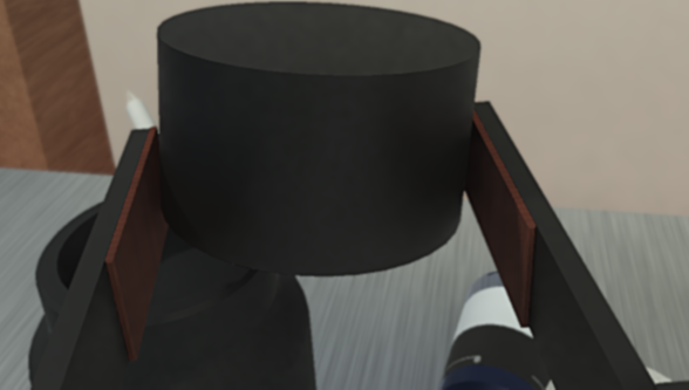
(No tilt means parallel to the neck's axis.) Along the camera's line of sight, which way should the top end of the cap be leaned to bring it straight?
Toward the camera

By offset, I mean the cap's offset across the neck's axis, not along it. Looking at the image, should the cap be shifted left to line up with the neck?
Yes

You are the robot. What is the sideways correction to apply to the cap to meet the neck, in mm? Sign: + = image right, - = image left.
-29.6 mm

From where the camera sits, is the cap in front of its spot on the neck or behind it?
in front

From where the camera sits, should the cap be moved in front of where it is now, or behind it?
behind

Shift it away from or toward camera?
Away

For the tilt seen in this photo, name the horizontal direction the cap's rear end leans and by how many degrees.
Right, 8°

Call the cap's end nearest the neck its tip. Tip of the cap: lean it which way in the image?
Right
